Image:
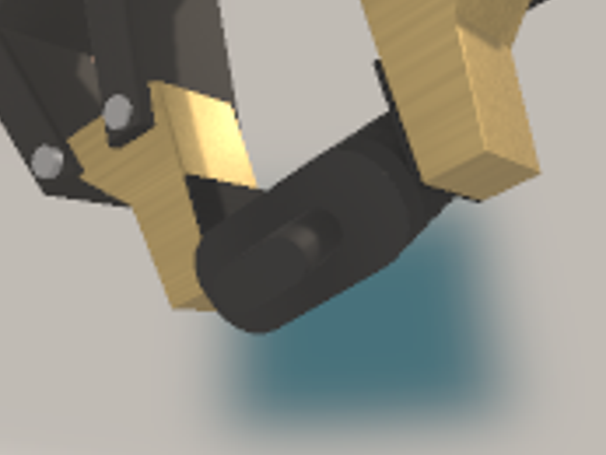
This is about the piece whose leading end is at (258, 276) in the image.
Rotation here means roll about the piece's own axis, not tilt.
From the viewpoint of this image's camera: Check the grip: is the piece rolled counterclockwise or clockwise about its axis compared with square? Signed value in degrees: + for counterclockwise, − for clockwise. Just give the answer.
+5

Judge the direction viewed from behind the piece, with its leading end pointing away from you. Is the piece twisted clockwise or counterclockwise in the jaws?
clockwise
